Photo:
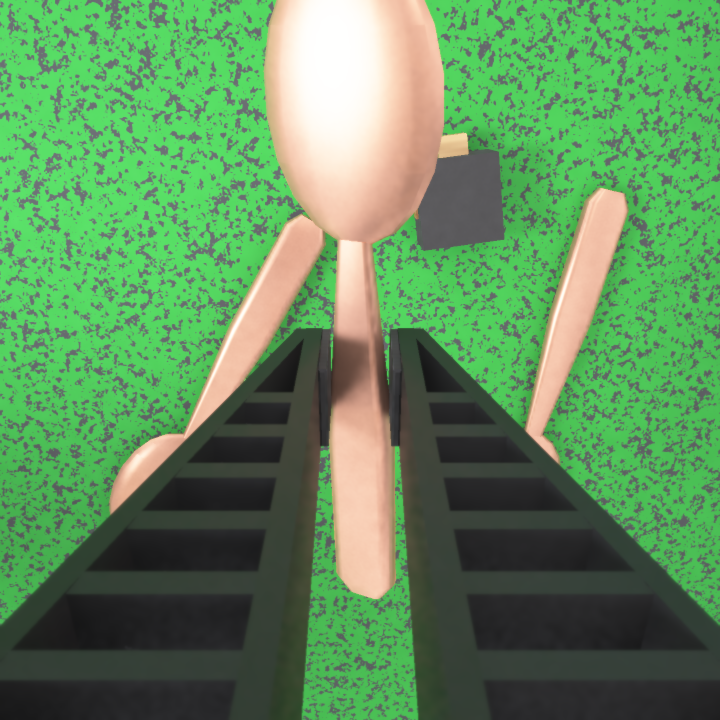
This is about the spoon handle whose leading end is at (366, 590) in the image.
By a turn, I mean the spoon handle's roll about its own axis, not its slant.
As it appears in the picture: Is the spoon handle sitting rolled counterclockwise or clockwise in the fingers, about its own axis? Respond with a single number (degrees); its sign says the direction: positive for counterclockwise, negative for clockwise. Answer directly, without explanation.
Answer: -24.4
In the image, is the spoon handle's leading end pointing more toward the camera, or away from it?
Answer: Away
